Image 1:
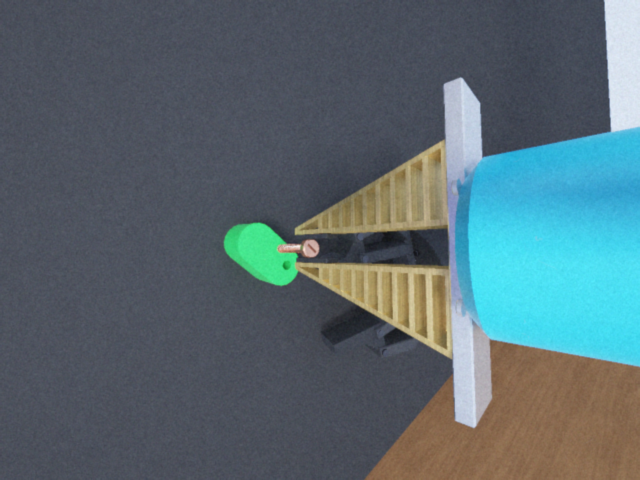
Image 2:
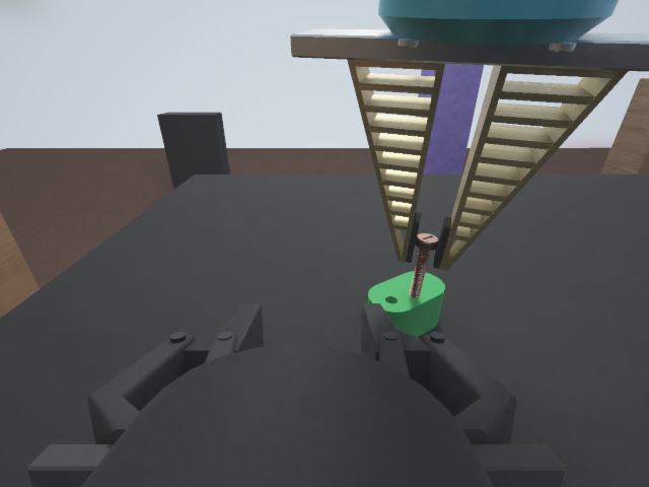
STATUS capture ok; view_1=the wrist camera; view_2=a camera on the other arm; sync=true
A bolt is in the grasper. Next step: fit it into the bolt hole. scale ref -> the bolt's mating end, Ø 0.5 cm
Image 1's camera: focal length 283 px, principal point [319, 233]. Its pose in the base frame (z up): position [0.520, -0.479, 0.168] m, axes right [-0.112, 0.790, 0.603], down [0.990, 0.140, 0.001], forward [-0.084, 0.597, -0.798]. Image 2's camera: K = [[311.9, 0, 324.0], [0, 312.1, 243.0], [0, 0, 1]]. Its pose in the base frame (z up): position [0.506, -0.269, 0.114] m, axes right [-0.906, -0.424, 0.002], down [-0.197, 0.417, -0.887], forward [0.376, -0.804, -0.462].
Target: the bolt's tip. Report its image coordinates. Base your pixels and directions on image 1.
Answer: [280, 248]
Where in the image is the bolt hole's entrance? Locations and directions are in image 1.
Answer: [286, 265]
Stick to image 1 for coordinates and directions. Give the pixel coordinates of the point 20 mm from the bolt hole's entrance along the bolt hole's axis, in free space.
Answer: [305, 268]
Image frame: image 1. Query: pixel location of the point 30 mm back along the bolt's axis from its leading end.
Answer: [310, 248]
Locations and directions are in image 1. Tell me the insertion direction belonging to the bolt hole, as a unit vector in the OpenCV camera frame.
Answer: [-0.60, 0.00, 0.80]
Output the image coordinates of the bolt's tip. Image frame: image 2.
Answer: [414, 295]
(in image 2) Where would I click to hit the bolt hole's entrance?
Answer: [391, 300]
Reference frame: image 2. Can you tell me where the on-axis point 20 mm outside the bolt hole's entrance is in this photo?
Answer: [396, 264]
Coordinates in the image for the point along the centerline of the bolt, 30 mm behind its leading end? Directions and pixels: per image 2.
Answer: [427, 240]
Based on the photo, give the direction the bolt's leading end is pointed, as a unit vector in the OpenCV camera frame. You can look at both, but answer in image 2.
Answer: [-0.05, 0.88, 0.48]
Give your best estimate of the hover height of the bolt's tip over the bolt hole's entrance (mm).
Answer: 1.4 mm
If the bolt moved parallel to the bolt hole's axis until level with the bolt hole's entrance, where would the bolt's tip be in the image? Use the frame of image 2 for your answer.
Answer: [413, 297]
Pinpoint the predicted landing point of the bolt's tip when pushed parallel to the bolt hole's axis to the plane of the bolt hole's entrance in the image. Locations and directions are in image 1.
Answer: [279, 248]
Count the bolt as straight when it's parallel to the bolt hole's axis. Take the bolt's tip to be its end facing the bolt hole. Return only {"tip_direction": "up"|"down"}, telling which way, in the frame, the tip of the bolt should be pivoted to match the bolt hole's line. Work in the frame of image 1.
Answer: {"tip_direction": "up"}
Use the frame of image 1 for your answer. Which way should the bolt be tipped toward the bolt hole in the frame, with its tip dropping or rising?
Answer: rising
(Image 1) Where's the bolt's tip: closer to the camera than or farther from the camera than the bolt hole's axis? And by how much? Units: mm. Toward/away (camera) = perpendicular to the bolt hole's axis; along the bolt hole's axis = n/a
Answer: Closer, 6.5 mm
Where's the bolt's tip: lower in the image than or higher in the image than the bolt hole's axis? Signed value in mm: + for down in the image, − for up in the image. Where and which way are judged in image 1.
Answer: -9.2
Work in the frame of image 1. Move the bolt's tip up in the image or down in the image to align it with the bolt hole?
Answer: Down
